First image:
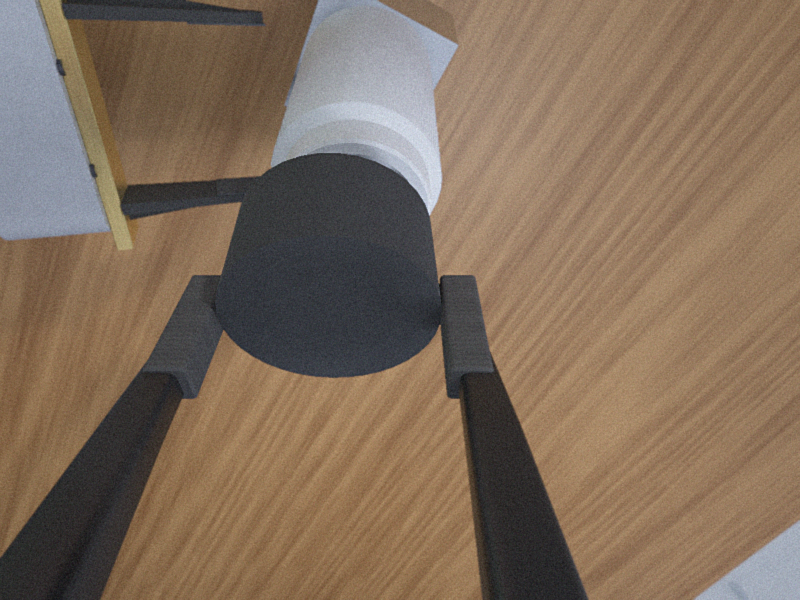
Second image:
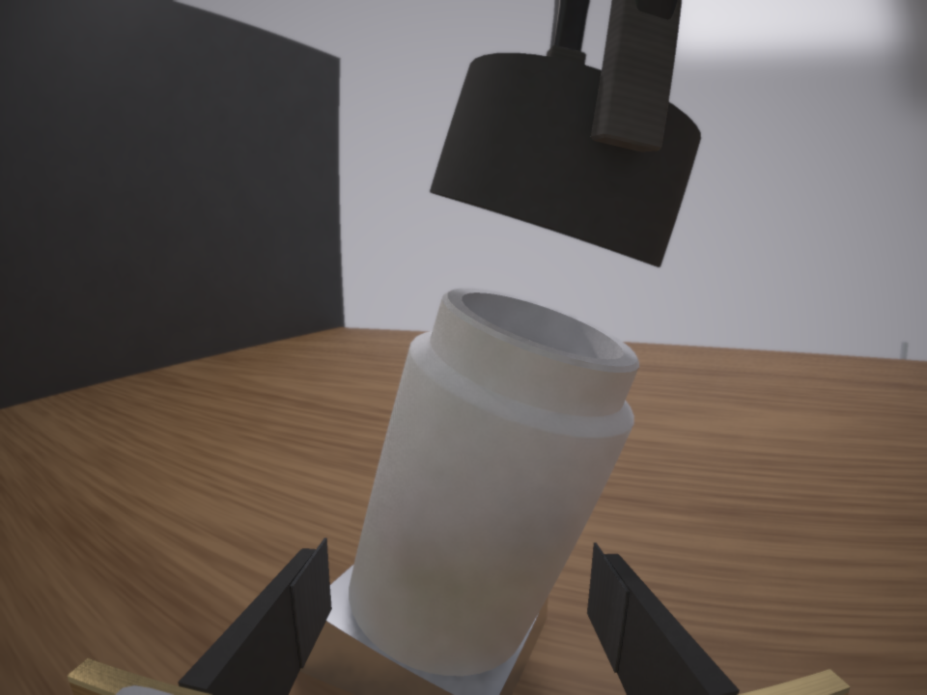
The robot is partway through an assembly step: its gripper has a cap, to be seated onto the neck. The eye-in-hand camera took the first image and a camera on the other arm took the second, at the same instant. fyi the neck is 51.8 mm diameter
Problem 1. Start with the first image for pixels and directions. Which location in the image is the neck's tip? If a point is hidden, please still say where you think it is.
(354, 209)
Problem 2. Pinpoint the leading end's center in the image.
(337, 235)
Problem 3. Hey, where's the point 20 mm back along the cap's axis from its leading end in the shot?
(333, 286)
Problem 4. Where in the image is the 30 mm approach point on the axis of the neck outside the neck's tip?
(348, 273)
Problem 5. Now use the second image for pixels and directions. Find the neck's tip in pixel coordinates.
(543, 322)
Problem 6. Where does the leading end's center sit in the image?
(545, 228)
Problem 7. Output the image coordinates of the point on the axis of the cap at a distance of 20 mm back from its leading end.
(571, 147)
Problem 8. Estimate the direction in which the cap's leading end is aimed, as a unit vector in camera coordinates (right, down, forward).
[-0.29, 0.92, 0.26]
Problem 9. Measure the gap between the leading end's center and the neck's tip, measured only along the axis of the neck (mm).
22.5
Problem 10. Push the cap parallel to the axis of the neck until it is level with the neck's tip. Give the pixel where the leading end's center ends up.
(515, 317)
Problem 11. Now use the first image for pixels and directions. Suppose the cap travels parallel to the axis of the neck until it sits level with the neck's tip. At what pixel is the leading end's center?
(342, 189)
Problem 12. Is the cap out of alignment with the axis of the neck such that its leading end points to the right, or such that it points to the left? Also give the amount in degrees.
2° left
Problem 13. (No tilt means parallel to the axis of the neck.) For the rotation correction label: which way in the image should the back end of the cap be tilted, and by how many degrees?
Left, 2°
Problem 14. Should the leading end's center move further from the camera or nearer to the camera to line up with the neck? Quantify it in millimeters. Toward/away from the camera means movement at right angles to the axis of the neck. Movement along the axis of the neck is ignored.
7.3 mm further
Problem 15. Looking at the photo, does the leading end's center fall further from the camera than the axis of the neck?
No
